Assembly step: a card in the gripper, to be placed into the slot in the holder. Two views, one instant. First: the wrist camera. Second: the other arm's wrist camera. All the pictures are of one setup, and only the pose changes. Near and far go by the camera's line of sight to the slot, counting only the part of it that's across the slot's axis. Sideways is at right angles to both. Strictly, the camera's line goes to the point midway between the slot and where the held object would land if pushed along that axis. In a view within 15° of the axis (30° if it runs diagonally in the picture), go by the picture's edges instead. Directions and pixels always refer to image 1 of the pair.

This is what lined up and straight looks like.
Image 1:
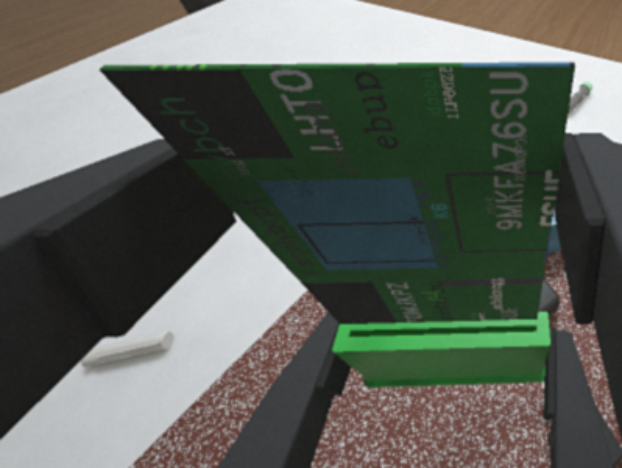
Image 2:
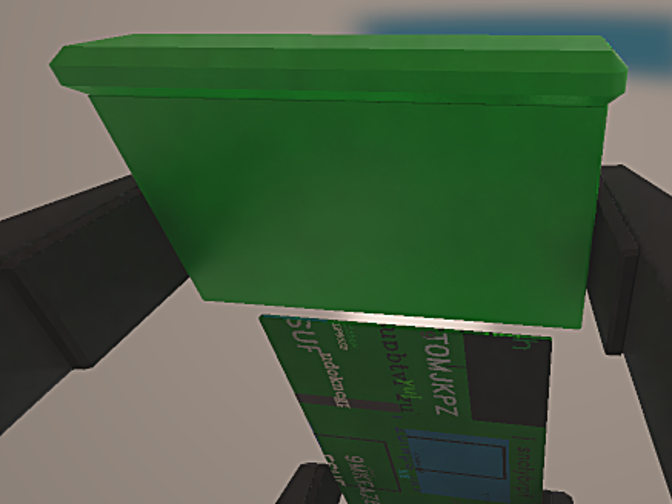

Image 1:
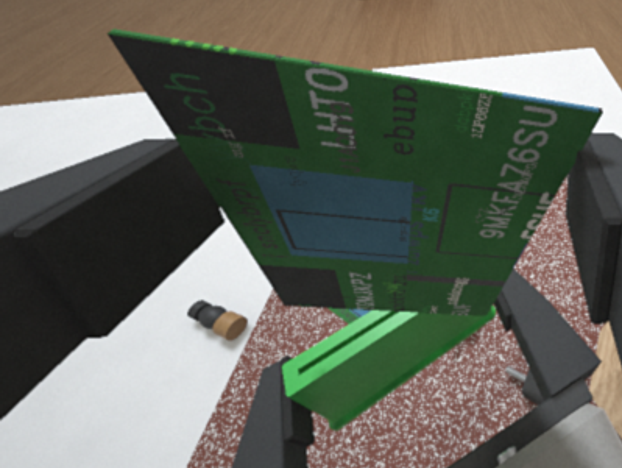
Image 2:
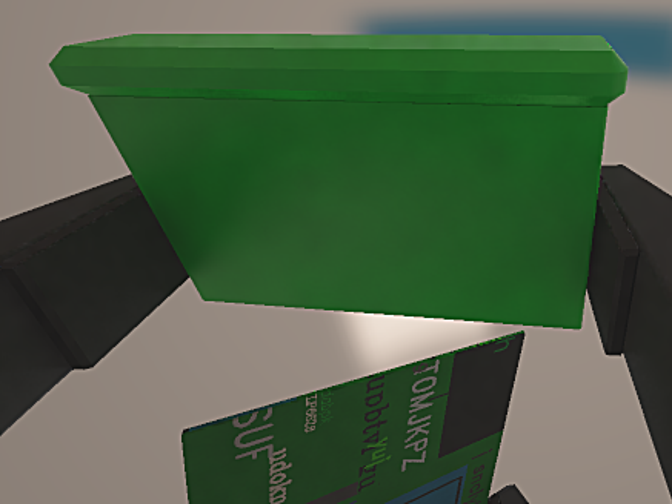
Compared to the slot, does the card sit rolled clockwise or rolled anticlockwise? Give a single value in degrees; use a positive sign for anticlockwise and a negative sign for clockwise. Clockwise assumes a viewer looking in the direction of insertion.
-32
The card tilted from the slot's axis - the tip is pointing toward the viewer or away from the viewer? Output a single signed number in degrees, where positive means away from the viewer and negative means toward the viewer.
13
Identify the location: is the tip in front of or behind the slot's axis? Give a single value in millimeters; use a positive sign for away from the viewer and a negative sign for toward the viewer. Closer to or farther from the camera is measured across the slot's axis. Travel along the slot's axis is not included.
-5
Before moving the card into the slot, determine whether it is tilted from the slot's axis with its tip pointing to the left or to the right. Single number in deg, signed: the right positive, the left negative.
-8

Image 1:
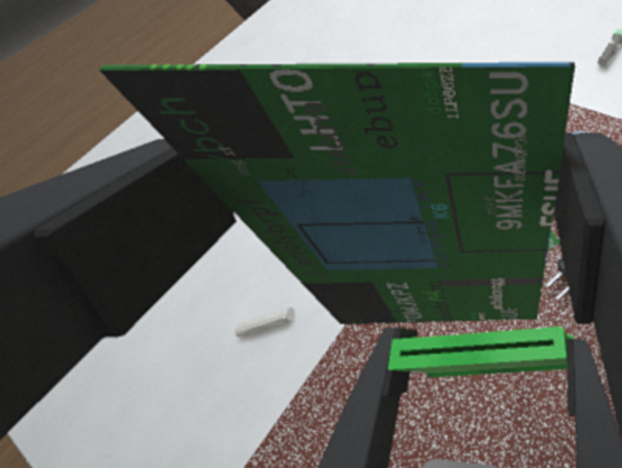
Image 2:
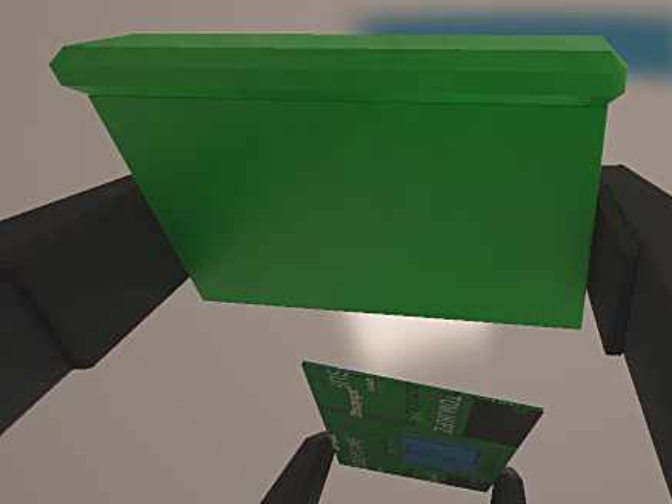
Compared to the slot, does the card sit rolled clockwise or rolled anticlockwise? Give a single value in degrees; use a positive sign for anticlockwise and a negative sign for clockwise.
0
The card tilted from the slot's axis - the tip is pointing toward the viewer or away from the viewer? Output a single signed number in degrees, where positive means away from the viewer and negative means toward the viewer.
8
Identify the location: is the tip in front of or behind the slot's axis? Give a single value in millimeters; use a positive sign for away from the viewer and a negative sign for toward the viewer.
1
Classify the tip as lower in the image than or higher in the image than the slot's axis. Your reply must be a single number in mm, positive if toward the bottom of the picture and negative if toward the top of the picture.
-4
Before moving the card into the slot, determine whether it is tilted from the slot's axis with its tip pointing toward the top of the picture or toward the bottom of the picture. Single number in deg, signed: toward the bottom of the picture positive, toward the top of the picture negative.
13

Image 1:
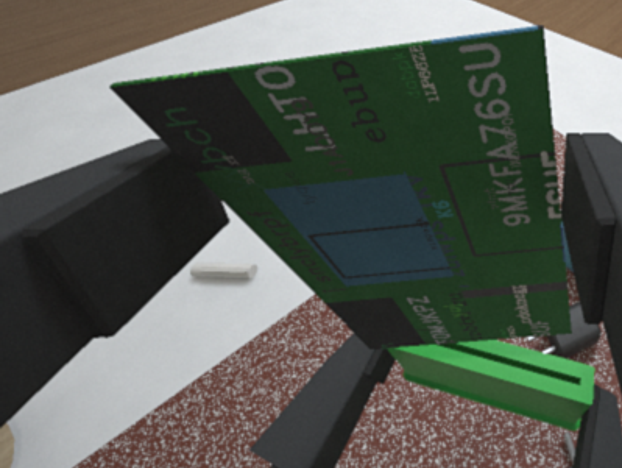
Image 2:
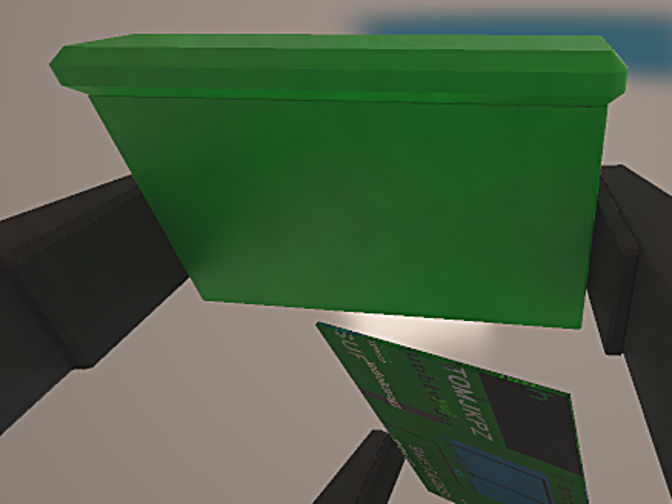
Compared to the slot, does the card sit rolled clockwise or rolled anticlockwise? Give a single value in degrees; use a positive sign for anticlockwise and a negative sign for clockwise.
15
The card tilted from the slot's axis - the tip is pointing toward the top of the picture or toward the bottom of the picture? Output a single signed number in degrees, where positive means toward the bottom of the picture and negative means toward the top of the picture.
5
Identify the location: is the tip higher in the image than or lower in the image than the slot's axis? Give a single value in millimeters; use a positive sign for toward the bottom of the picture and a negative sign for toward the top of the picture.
0
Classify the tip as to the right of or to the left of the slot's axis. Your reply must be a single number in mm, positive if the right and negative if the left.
-4
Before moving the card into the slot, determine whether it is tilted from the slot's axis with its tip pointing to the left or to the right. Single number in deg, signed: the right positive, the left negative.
8

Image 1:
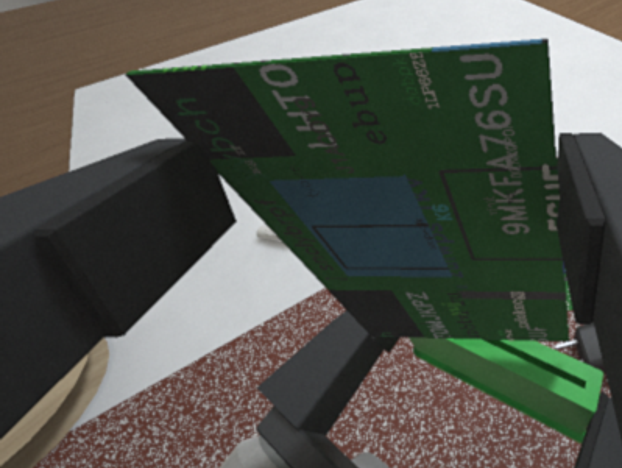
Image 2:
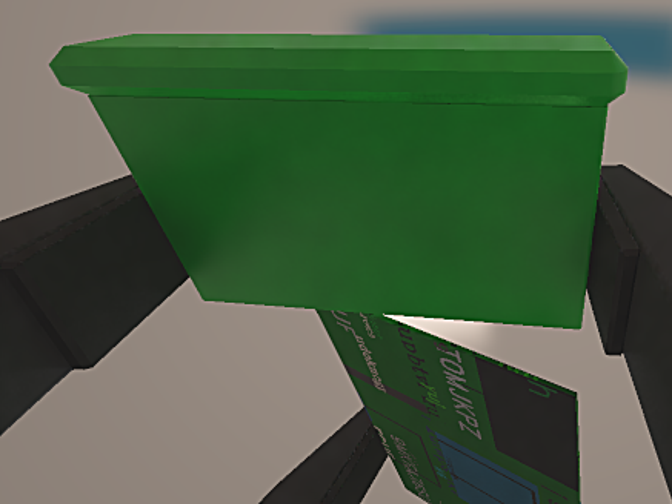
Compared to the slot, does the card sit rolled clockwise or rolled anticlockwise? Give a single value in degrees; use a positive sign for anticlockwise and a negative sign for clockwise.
19
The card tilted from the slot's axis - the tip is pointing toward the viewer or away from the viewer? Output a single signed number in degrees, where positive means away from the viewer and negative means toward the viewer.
-4
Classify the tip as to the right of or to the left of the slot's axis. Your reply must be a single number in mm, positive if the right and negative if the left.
-5
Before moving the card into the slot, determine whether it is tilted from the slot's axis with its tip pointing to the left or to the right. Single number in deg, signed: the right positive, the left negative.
3
